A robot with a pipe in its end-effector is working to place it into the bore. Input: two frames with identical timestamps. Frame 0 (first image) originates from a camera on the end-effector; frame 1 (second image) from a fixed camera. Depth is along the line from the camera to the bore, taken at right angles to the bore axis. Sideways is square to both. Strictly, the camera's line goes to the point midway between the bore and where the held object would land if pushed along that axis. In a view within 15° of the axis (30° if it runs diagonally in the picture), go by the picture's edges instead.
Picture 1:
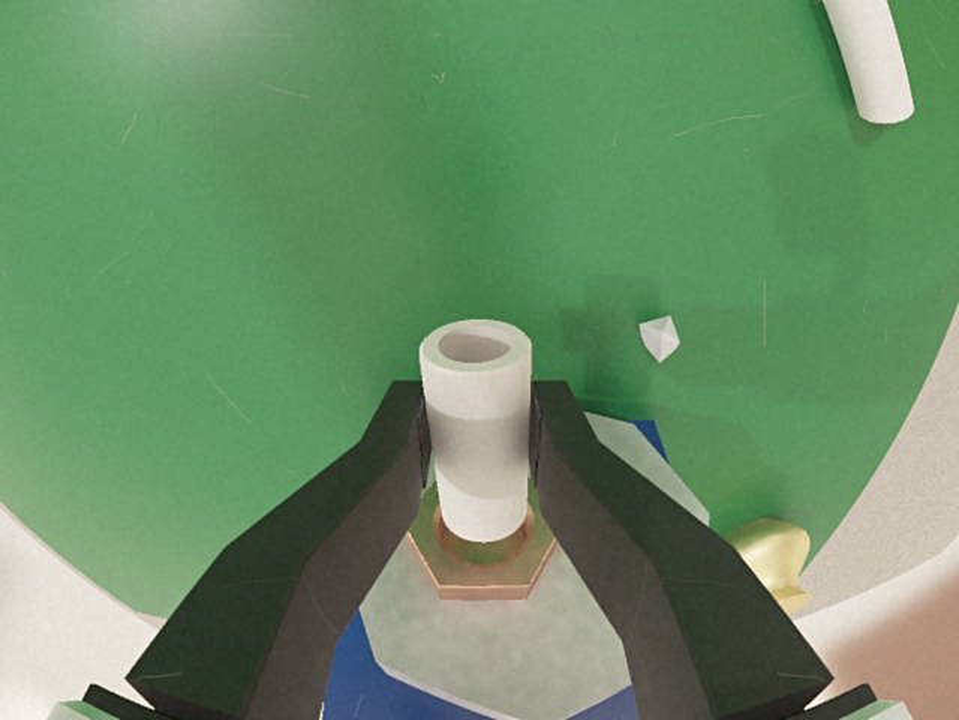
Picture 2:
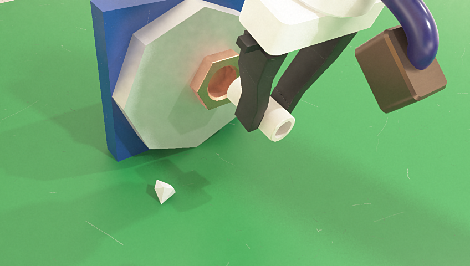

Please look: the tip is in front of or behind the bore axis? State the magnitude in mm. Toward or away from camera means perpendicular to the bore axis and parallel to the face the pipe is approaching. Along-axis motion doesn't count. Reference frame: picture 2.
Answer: in front, 5.0 mm
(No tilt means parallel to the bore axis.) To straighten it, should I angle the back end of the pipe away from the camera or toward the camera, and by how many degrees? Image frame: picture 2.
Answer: Toward the camera, 6 degrees
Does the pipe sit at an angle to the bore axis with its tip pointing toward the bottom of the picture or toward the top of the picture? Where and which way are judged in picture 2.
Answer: up
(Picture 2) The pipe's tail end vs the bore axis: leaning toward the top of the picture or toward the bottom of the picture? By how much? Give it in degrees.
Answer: down, 4°
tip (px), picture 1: (484, 508)
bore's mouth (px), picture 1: (483, 522)
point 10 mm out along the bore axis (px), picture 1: (483, 505)
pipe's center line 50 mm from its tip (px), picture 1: (475, 356)
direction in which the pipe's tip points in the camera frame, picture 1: [0.04, 0.86, 0.51]
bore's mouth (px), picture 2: (223, 83)
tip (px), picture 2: (238, 87)
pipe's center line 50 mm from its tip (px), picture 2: (280, 127)
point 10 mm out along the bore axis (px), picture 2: (231, 89)
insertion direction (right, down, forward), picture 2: [-0.61, -0.55, 0.57]
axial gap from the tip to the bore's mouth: 19.2 mm
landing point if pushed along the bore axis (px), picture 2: (224, 76)
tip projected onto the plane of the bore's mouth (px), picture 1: (484, 540)
